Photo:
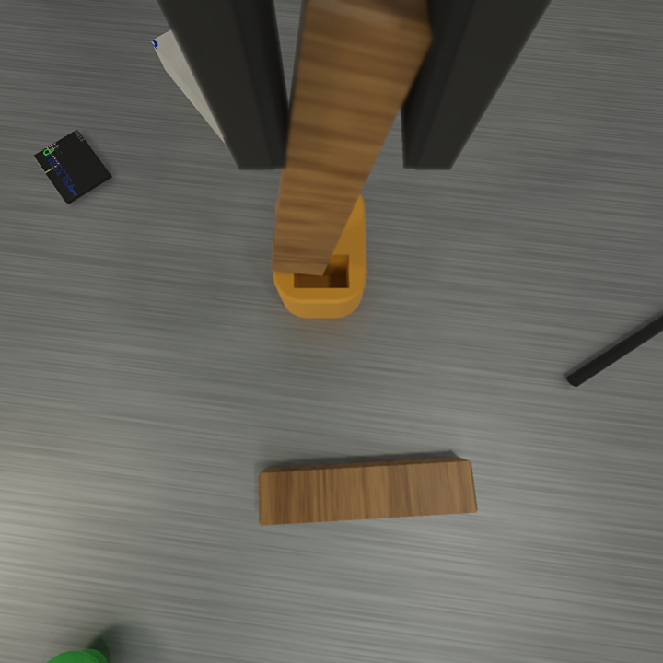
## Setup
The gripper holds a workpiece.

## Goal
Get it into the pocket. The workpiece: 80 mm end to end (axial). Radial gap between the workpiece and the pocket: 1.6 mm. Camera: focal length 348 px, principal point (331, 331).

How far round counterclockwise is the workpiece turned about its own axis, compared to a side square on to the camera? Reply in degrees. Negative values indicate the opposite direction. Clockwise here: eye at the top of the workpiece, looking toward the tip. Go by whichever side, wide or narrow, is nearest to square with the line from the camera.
13
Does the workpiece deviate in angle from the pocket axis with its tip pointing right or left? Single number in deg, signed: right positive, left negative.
-13
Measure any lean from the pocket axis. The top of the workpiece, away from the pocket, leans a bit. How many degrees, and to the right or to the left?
13° to the right
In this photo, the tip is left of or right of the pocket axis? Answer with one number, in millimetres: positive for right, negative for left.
-8
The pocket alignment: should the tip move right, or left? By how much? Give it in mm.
8 mm right
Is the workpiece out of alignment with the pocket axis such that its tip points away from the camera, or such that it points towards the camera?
Towards
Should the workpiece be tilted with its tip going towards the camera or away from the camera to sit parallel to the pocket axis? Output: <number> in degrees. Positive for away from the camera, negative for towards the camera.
2
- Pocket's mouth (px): (321, 271)
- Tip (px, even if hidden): (297, 260)
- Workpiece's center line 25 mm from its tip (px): (308, 220)
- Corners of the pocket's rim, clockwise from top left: (294, 254), (348, 254), (349, 288), (293, 288)
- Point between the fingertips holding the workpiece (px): (344, 136)
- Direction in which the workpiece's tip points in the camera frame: [-0.22, 0.28, 0.94]
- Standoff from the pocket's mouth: 10 mm
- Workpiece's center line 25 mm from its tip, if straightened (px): (288, 224)
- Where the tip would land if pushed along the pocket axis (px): (299, 271)
